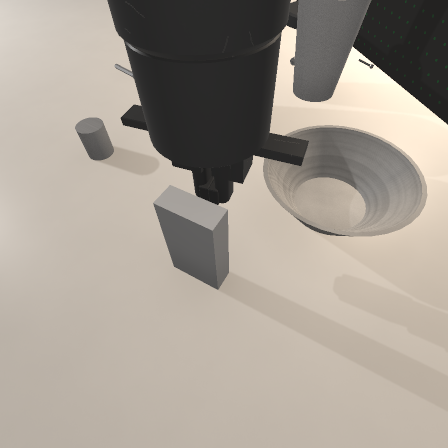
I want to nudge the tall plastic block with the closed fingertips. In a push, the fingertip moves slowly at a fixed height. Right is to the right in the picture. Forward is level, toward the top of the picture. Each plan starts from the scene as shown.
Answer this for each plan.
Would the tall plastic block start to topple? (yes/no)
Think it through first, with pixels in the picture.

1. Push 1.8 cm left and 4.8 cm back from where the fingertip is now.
Center of mass: [196, 242]
Path: [214, 193] to [183, 251]
The push is 5.3 cm up, and the edge of the base is 0.9 cm past the center of mass.
Tipping takes table friction over about 0.2, and most tables have more.
Answer: yes

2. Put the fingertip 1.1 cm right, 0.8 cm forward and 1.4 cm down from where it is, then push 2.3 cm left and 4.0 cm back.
Center of mass: [196, 242]
Path: [230, 197] to [198, 240]
The push is 3.9 cm up, and the edge of the base is 0.9 cm past the center of mass.
Tipping takes table friction over about 0.2, and most tables have more.
Answer: yes
